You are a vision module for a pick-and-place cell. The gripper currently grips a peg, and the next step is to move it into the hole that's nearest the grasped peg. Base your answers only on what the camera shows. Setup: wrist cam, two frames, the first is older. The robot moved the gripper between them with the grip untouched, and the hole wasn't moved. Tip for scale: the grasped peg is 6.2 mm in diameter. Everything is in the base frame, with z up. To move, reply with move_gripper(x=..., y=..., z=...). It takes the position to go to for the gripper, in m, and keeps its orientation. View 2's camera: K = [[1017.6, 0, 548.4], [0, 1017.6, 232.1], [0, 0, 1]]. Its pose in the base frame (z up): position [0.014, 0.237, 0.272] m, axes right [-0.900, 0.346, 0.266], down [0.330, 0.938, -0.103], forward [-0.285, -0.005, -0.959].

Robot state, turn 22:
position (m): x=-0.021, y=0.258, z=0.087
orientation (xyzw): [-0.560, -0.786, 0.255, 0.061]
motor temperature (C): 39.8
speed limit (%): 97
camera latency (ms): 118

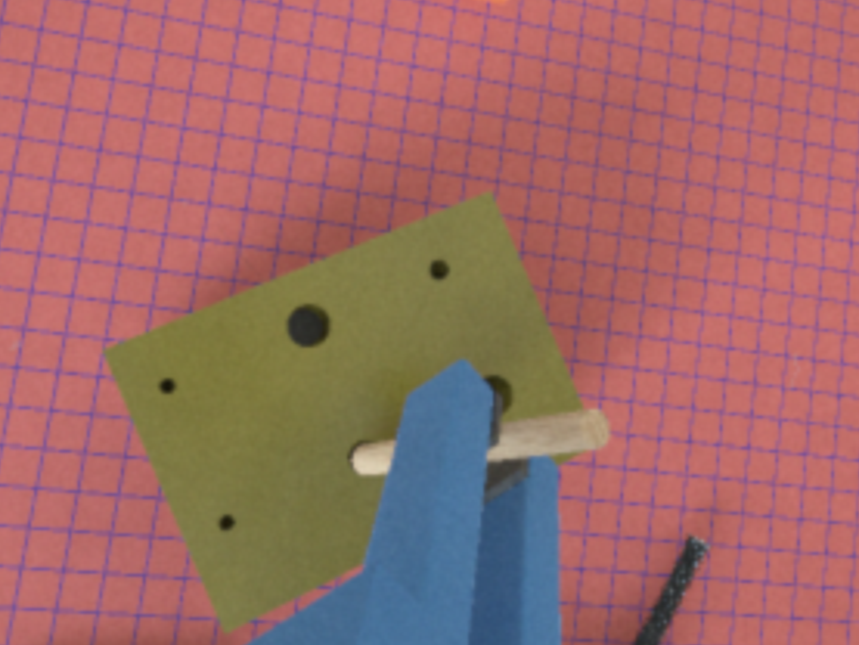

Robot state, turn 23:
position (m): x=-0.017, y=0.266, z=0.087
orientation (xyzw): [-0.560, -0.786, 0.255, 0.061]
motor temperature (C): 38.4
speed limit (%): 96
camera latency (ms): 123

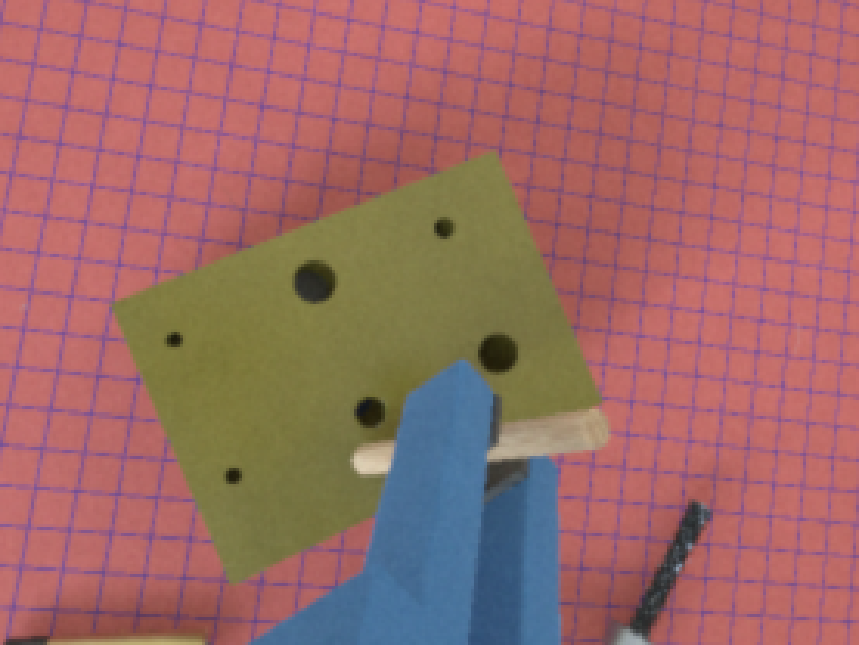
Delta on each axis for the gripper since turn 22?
x=0.004, y=0.008, z=0.000

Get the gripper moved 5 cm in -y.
move_gripper(x=-0.017, y=0.216, z=0.087)
